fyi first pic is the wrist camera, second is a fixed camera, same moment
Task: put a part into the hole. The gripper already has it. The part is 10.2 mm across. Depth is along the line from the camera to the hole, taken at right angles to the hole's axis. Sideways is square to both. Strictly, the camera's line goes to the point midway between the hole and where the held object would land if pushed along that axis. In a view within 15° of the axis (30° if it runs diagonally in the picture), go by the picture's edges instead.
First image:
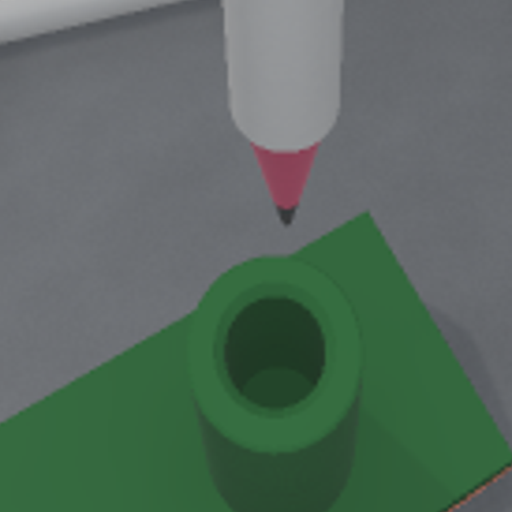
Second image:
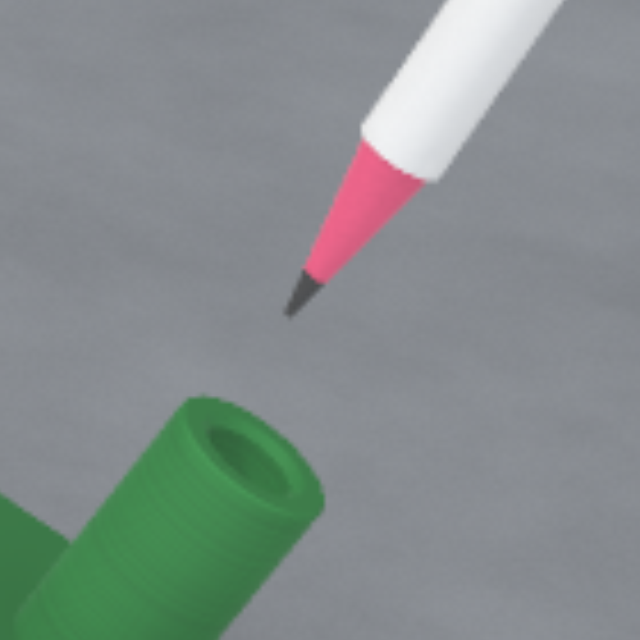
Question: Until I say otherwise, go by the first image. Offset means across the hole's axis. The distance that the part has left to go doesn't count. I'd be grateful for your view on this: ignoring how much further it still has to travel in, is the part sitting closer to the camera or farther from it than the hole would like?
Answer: farther
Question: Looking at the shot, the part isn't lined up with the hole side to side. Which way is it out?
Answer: Right
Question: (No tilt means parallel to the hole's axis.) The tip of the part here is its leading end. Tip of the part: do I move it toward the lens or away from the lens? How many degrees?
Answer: Away from the lens, 4°
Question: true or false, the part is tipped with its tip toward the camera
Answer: true
